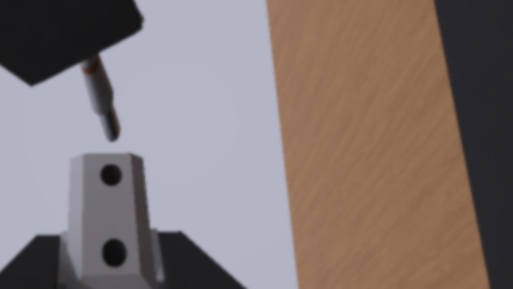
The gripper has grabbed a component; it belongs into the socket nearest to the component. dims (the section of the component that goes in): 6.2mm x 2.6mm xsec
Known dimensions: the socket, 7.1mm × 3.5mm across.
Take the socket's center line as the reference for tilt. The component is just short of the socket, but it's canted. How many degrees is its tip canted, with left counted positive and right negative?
-14°
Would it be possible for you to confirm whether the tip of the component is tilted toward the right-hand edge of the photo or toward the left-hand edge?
It is tilted toward the right-hand edge.
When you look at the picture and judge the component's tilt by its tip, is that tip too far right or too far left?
The tip is too far right.
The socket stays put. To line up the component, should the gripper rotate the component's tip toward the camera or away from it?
Rotate the tip 11° toward the camera.
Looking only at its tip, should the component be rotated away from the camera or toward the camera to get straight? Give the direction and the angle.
Toward the camera, 11°
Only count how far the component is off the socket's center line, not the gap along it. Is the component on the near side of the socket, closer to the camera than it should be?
No
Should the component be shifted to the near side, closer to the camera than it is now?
Yes
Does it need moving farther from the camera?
No.
